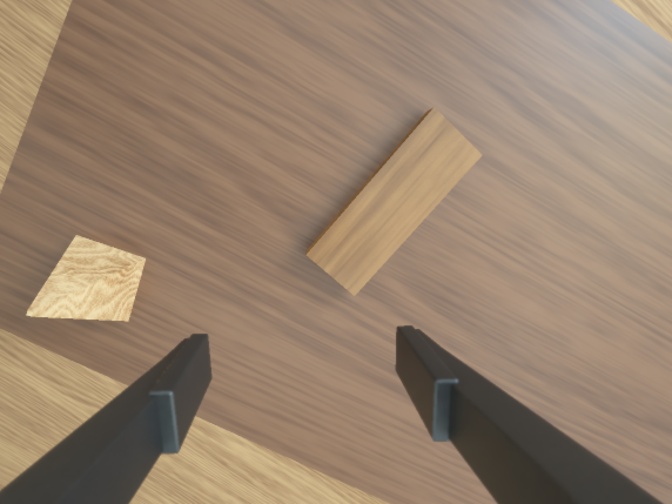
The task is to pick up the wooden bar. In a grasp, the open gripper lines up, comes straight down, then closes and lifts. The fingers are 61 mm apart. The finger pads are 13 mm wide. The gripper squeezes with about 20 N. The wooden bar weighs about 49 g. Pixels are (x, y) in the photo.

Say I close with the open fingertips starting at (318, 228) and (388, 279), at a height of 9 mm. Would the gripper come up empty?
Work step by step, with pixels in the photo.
Way in: clear.
The fingers overlap it by 5 mm from their tips.
Width at the pads: 44 mm
Once gripped, the pads press on it head-on.
Weight: about 49 g
Center of mass: (390, 205), 41 mm horizontally from the middle of where it's gripped
The pads can hold that.
Answer: No
